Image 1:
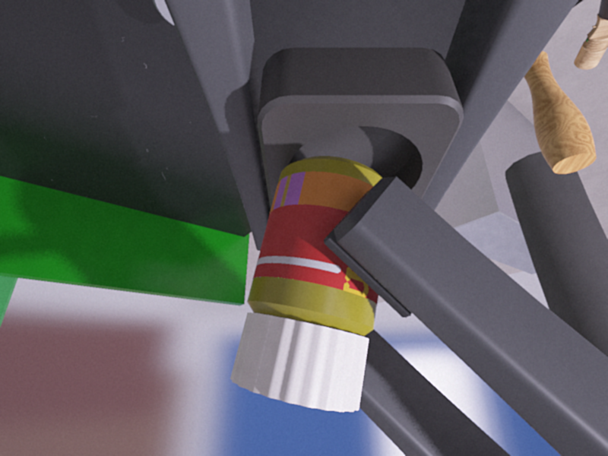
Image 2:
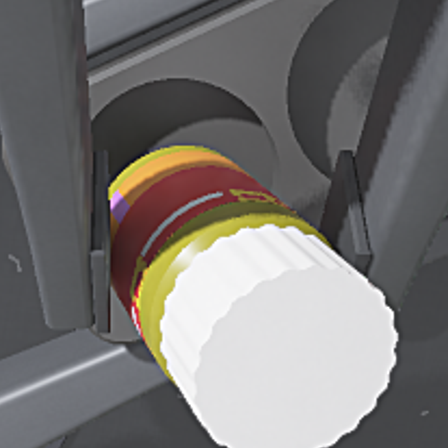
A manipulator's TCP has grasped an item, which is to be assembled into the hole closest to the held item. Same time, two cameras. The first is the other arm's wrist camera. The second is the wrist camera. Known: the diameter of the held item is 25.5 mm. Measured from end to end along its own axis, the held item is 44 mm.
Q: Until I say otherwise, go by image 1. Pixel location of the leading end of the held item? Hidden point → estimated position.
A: (336, 182)
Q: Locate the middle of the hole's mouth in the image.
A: (352, 178)
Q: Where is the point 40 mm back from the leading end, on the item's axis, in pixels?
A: (299, 366)
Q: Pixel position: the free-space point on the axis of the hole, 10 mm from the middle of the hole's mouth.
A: (356, 212)
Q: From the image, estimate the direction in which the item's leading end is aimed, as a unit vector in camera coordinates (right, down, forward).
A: [0.21, -0.93, 0.31]
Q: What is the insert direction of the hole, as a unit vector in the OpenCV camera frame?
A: [0.00, -0.86, 0.50]
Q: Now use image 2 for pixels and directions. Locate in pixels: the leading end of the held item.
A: (173, 224)
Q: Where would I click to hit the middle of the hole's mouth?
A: (176, 186)
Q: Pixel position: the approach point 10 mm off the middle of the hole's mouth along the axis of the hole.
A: (179, 202)
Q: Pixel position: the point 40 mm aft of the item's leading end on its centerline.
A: (281, 349)
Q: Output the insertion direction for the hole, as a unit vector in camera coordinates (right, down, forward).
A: [-0.03, -0.33, 0.94]
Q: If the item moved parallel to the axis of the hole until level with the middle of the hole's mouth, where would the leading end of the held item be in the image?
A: (172, 219)
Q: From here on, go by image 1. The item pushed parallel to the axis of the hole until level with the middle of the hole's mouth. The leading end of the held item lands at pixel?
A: (335, 171)
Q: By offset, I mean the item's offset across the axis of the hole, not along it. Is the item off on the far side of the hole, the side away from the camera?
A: No
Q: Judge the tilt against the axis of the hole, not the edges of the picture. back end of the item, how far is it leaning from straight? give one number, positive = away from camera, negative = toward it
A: +10°
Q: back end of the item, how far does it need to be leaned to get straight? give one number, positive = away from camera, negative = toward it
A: -10°
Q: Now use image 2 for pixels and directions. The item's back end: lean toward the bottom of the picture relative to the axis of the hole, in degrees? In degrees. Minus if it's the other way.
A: +6
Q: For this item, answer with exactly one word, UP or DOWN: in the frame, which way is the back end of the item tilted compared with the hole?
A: DOWN
